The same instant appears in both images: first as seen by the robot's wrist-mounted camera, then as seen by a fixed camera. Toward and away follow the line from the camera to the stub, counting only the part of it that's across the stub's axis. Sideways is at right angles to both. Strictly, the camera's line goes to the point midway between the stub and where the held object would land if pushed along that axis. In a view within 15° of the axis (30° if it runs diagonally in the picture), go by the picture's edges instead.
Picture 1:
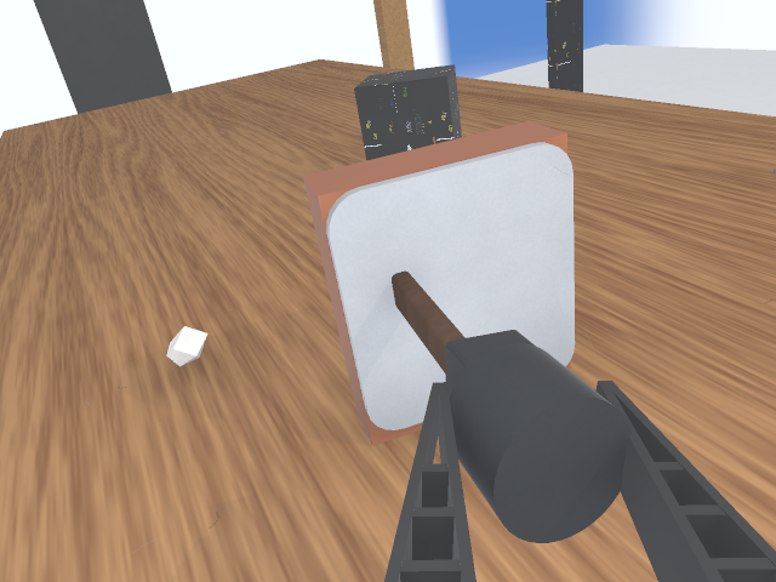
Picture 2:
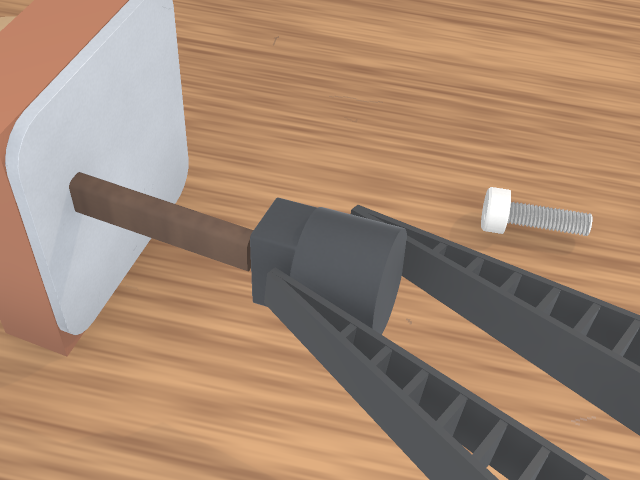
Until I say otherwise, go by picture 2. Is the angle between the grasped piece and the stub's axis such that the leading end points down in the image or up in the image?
Down
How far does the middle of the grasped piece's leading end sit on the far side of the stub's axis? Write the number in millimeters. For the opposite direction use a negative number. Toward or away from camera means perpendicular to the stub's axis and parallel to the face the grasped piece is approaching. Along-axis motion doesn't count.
-1.9
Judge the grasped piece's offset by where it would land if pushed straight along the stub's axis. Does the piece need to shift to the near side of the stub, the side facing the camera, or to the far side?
far
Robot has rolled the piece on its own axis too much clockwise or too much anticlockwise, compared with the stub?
clockwise
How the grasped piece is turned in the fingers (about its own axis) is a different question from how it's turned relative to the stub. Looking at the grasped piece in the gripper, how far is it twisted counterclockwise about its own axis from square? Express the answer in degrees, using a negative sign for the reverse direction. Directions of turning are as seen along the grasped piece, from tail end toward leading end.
1.7
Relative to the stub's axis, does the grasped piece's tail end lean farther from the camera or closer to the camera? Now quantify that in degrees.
3.7° closer
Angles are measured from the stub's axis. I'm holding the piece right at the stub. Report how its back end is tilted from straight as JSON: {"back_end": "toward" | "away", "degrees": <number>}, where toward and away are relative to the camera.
{"back_end": "toward", "degrees": 3.7}
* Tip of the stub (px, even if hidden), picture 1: (475, 381)
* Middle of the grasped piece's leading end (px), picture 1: (481, 381)
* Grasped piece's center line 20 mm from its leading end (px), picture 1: (528, 433)
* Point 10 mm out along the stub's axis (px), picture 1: (496, 408)
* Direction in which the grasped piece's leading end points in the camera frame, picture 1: [-0.29, -0.33, 0.90]
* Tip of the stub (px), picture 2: (251, 251)
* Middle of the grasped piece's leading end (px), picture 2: (264, 250)
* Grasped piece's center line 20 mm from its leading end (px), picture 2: (341, 271)
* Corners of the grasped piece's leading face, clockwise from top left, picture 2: (277, 195), (278, 263), (252, 304), (249, 235)
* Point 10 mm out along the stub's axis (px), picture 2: (289, 264)
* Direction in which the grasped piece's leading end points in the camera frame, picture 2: [-0.93, -0.25, 0.26]
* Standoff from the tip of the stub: 3.5 mm
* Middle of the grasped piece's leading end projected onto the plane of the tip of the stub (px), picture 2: (251, 245)
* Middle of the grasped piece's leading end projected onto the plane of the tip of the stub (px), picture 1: (474, 373)
